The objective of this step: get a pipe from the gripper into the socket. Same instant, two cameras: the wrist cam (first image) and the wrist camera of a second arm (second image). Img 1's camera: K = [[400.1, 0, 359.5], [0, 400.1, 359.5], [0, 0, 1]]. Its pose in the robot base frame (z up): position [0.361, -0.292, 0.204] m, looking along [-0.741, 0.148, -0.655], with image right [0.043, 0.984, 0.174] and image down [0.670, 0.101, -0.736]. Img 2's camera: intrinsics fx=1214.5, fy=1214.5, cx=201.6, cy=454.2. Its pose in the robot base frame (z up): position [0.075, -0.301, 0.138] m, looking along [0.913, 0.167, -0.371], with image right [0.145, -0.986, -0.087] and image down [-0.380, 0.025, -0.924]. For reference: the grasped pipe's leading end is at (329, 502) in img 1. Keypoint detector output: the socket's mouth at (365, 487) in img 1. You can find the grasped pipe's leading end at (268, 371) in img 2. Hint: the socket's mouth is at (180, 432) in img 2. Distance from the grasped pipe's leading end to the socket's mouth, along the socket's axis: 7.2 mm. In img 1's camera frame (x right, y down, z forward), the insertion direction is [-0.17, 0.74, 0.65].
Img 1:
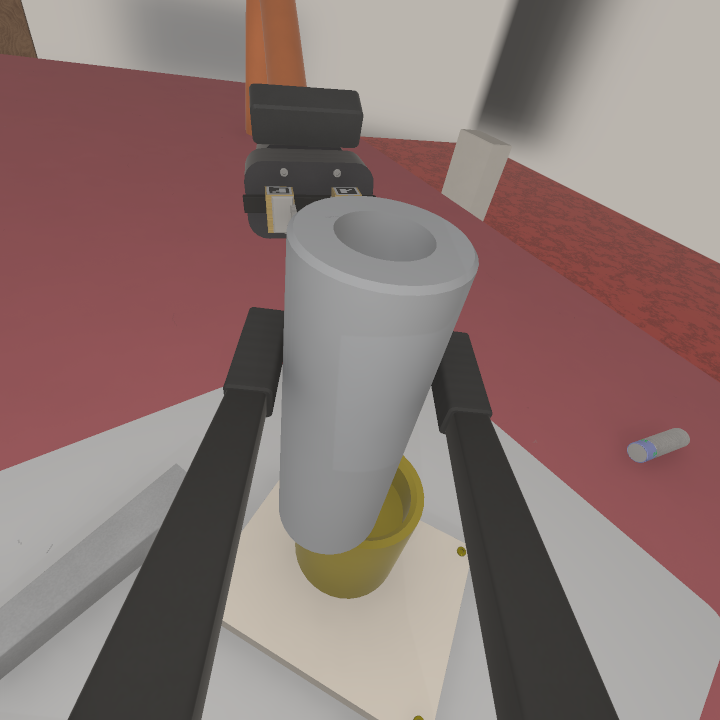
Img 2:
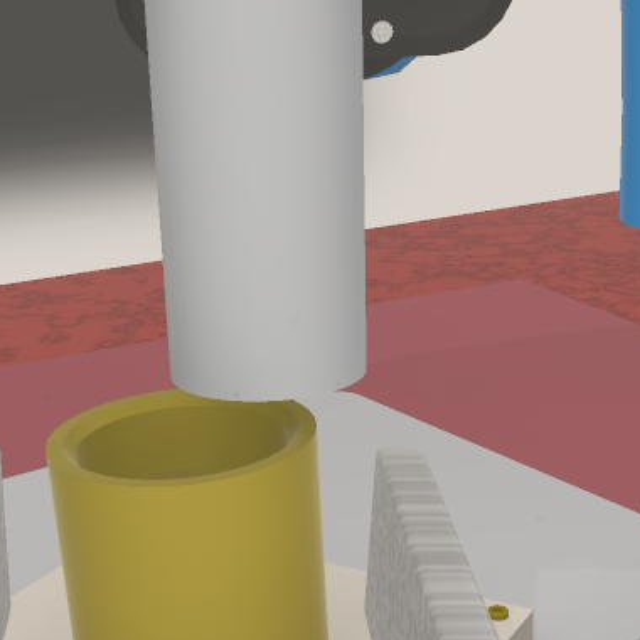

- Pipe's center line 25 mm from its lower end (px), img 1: (336, 466)
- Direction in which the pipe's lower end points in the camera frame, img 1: [-0.15, 0.72, 0.68]
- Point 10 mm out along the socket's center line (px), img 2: (175, 379)
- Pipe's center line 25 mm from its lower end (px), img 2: (262, 236)
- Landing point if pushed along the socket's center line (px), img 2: (270, 407)
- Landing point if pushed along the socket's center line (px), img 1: (326, 512)

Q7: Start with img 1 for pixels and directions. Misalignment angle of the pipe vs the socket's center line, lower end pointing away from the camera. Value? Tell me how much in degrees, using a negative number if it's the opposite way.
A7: +2

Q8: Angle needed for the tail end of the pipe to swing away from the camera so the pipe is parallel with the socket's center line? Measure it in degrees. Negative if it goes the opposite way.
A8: +2

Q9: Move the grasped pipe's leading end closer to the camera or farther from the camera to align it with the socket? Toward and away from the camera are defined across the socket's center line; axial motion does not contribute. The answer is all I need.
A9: Farther

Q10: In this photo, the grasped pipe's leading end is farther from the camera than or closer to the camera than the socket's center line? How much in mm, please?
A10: 15.3 mm closer
